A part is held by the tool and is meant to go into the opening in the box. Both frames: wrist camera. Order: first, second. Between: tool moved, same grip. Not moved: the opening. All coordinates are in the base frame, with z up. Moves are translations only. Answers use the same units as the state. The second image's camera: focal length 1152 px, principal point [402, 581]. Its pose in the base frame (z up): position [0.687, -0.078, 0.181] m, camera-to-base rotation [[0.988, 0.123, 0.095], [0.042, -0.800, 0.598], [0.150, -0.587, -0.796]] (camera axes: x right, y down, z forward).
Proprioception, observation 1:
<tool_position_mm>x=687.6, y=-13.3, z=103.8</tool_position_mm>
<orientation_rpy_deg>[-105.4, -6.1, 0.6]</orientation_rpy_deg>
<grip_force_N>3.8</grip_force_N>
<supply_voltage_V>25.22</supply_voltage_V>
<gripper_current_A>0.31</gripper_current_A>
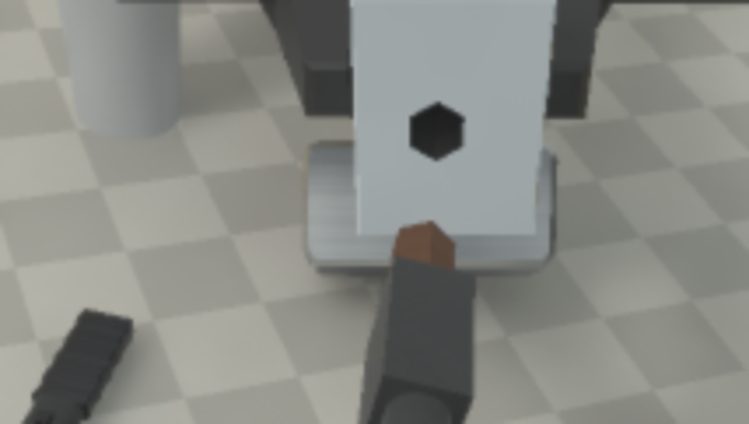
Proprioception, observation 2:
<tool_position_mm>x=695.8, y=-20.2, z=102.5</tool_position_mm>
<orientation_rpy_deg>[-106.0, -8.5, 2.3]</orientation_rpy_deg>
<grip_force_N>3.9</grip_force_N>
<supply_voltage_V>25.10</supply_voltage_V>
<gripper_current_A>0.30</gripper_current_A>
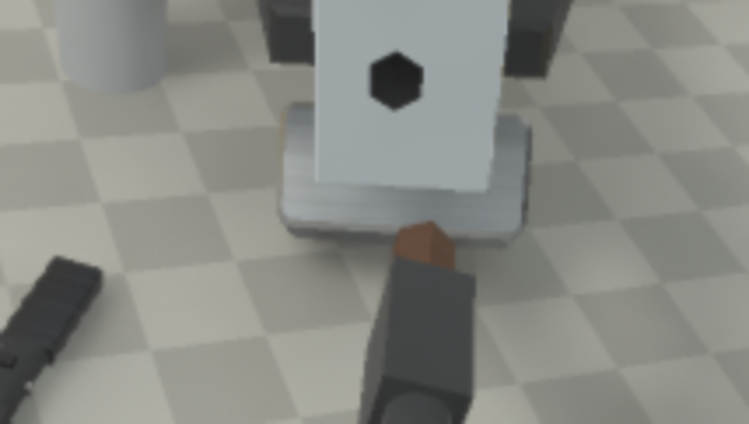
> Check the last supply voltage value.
25.10 V
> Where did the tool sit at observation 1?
x=687.6, y=-13.3, z=103.8
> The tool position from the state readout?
x=695.8, y=-20.2, z=102.5
